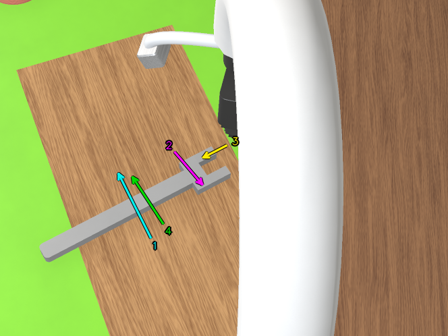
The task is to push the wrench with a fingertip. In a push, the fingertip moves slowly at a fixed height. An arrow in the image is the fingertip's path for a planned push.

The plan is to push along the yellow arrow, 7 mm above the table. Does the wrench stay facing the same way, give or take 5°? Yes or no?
Yes
